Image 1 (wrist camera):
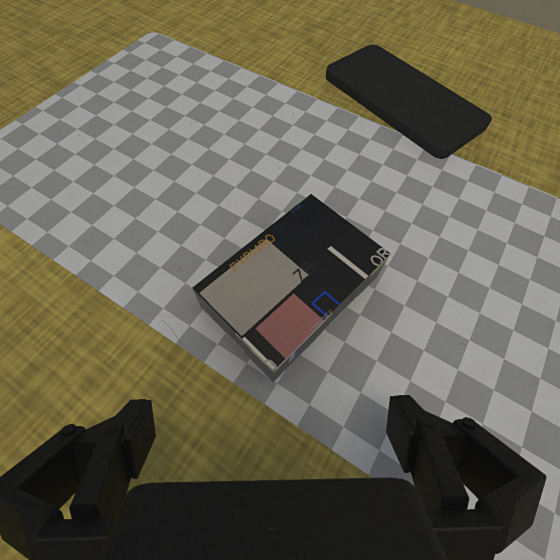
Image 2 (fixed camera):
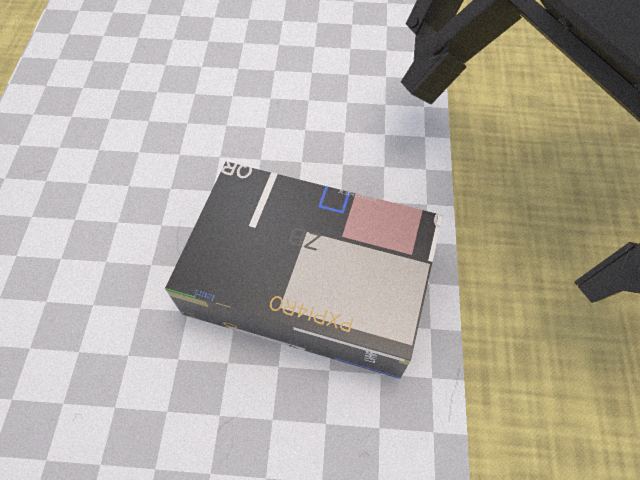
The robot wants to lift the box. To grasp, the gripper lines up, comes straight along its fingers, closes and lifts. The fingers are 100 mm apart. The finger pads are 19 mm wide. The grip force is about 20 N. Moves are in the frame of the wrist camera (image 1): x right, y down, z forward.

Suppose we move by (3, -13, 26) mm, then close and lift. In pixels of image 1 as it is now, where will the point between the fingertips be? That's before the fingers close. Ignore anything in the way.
(278, 369)

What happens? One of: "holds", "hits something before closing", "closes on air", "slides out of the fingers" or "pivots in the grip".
slides out of the fingers

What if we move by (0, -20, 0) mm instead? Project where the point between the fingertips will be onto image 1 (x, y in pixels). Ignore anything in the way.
(271, 370)

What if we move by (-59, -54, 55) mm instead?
(173, 287)

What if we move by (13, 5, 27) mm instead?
(298, 405)
